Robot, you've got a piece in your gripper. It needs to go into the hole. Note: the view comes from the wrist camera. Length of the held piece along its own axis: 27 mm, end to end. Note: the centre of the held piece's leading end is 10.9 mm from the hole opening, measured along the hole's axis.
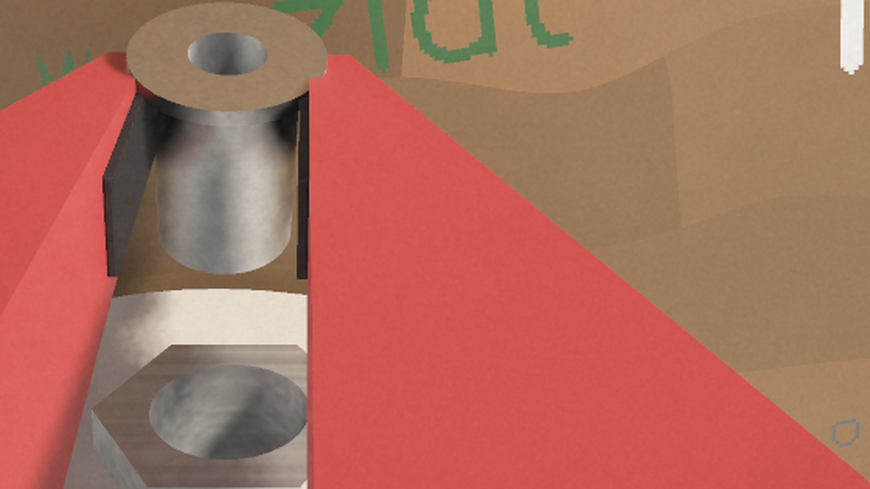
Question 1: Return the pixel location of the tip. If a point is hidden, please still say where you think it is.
(224, 228)
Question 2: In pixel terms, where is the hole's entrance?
(229, 409)
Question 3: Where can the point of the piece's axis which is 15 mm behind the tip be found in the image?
(226, 133)
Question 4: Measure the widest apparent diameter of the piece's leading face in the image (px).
133
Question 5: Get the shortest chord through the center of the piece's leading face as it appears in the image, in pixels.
88
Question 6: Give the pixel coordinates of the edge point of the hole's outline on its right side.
(309, 406)
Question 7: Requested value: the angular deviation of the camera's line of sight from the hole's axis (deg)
55
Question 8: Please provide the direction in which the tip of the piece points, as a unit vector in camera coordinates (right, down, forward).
[-0.06, 0.81, 0.58]
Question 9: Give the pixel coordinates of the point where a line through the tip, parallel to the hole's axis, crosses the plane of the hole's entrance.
(225, 302)
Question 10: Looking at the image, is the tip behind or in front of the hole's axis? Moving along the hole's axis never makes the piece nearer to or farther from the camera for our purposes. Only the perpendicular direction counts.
behind
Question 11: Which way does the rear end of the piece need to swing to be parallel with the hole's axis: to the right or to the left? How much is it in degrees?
1° left
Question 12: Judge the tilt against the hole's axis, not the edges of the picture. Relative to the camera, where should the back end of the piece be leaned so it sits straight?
Away from the camera
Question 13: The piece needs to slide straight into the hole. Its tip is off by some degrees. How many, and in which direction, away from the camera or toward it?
15 degrees, away from the camera.
